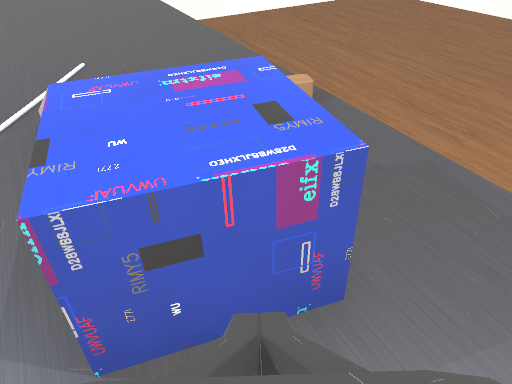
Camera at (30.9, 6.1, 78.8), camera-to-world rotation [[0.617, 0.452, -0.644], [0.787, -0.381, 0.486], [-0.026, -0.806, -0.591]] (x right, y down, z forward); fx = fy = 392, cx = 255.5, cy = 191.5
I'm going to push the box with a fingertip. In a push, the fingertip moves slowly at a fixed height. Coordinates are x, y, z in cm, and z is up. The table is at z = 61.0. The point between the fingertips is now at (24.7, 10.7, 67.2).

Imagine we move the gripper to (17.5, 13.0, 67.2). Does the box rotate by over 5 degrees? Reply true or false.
false
